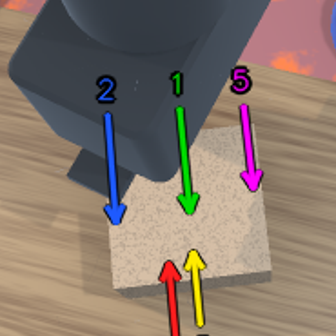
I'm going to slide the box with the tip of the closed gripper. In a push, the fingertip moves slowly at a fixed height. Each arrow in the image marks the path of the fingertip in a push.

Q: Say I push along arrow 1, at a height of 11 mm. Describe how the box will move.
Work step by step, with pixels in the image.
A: The push goes from (179, 109) to (189, 210).
In the image, it goes mostly down.
The center of mass is at (189, 213).
The push's line passes through the center of mass.
Pushing down, through the center of mass, slides it with almost no turn.
Answer: It slides along with almost no turn.
